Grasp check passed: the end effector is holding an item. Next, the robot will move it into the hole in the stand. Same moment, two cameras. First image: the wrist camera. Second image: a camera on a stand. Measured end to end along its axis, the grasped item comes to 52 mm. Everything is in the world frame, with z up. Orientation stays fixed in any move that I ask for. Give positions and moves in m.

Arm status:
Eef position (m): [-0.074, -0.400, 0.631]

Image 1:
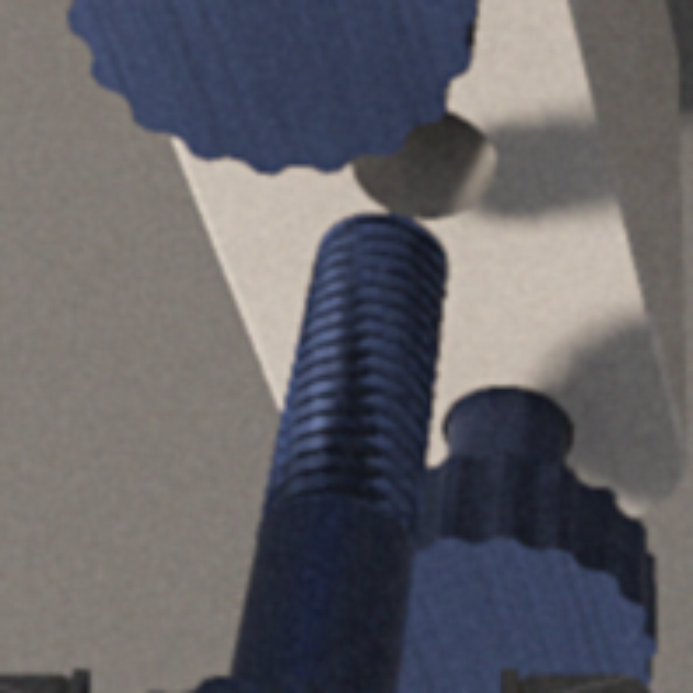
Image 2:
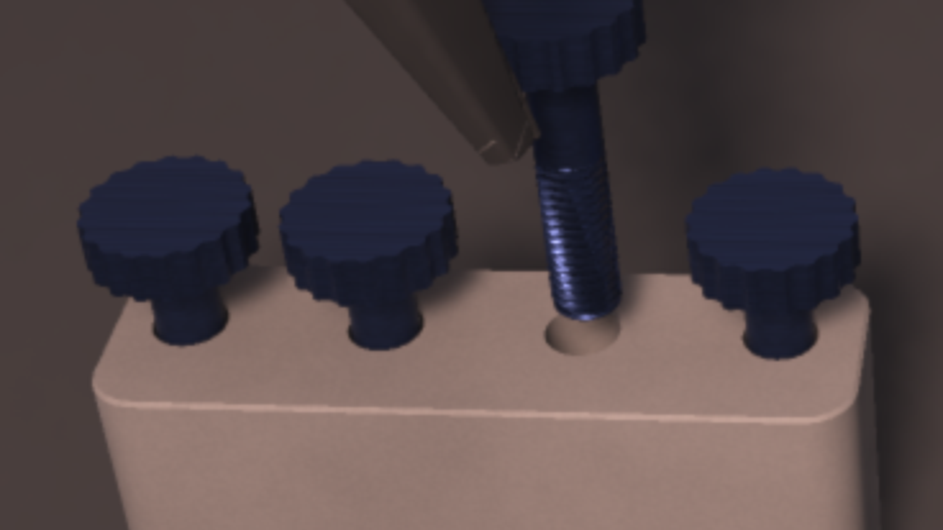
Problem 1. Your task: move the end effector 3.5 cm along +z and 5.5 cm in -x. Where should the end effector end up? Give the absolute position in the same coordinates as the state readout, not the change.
[-0.129, -0.400, 0.666]

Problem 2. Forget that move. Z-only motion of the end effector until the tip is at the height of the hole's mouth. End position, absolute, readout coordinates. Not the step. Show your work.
Now at [-0.074, -0.400, 0.631]
Move by [0.000, 0.000, -0.008]
x: -0.074 + 0.000 = -0.074
y: -0.400 + 0.000 = -0.400
z: 0.631 - 0.008 = 0.623
So: [-0.074, -0.400, 0.623]
